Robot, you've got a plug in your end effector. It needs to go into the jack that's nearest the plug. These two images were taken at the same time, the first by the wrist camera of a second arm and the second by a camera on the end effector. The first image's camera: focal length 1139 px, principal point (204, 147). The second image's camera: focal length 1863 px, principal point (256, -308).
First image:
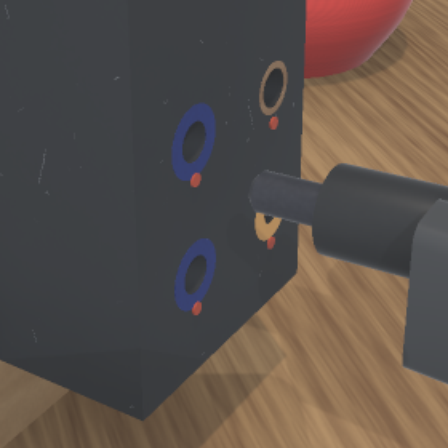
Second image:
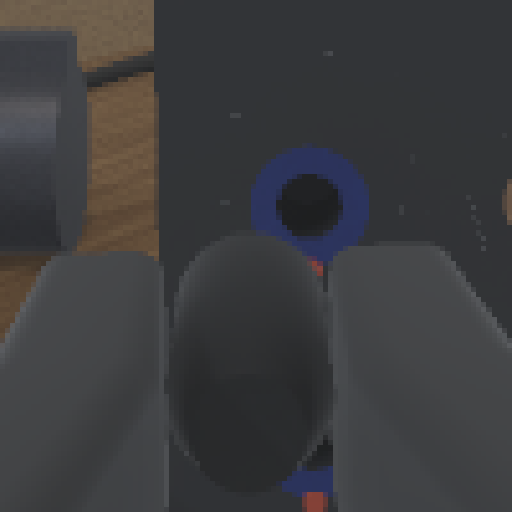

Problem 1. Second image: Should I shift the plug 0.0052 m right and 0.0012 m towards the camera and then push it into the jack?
No. Swing the plug's back end 2 deg away from the camera, pivoting on its leading end. Then make that move, and slide it straight in.
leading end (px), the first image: (256, 190)
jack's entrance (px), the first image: (194, 142)
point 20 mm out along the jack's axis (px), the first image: (325, 178)
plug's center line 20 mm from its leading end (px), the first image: (402, 226)
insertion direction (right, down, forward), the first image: [-0.84, -0.23, 0.48]
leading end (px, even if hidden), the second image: (252, 267)
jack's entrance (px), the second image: (309, 206)
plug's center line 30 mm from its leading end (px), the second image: (249, 390)
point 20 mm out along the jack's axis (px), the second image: (315, 278)
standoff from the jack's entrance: 0.0129 m
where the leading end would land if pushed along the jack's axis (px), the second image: (252, 222)
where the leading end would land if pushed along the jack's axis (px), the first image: (172, 165)
